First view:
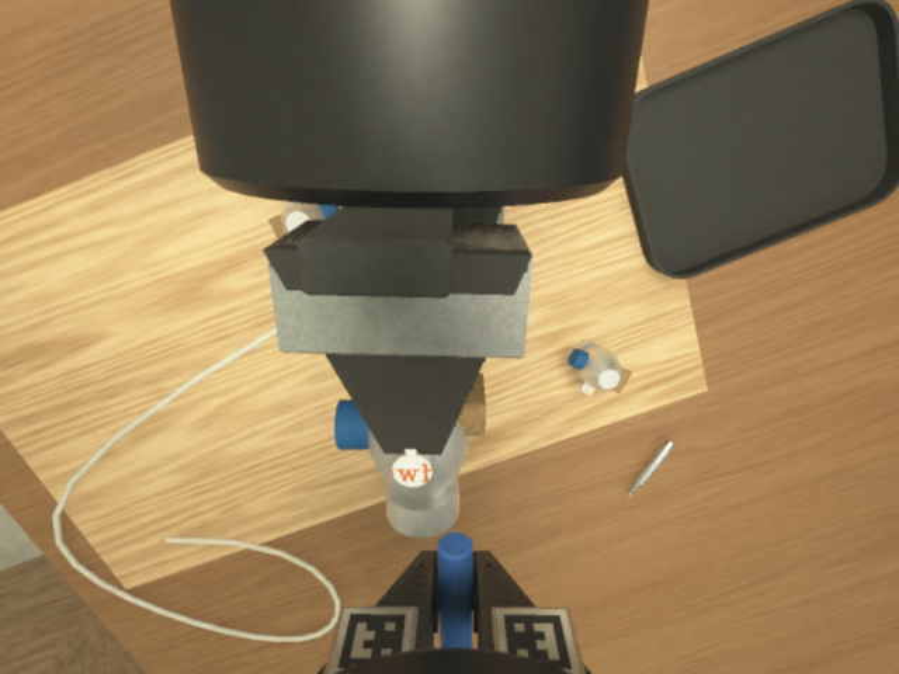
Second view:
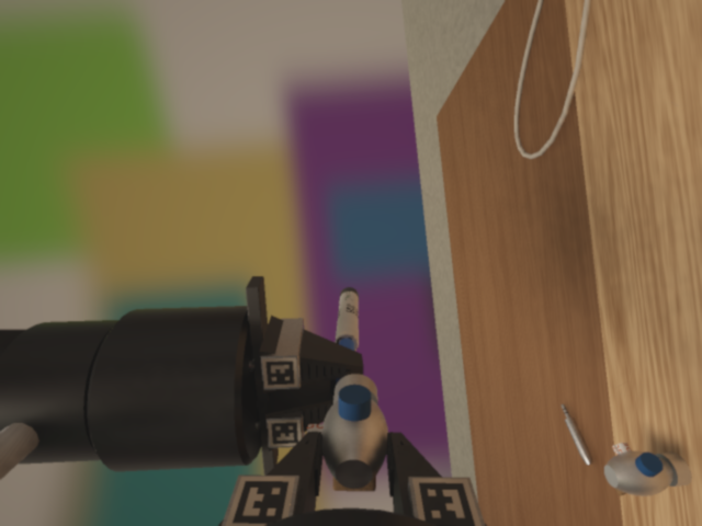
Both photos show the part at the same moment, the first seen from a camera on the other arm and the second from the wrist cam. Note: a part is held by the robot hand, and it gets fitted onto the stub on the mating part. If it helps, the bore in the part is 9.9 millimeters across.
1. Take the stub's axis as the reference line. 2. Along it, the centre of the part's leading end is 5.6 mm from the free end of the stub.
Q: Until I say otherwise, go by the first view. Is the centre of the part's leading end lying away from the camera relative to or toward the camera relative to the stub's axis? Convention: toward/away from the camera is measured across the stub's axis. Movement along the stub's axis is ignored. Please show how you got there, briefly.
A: The first view: leading end at [423, 510], stub at [455, 543]
The second view: leading end at [356, 392], stub at [343, 399]
Let g be the gap along the axis, d the offset away from the first view's camera, and s the offset to the right in the first view
s ≈ -8.0 mm
In the first view it looks 8.1 mm out along the axis: 0.69 g + 0.72 d + 0.03 s = 8.1
In the second view it looks 5.3 mm across the axis (right is positive): 0.99 d + 0.11 s = 5.3
Solving: g = 5.6 mm, d = 6.2 mm
=> Away
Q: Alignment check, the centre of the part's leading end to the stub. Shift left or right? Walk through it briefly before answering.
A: Leading end at [423, 510], stub at [455, 543]
Gap along the axis ≈ 5.6 mm
Pushed straight on, it lands at [424, 526]
Its miss has a component of 30.6 px left
Scale that way ≈ 3.8 px/mm
Offset = 30.6 / 3.8 = 8.1 mm
=> Right
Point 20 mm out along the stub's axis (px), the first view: [454, 481]
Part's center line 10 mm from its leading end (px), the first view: [421, 480]
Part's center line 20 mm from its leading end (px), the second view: [355, 423]
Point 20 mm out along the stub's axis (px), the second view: [342, 430]
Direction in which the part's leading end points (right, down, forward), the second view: [0.03, -0.30, 0.95]
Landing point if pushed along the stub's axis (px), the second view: [356, 384]
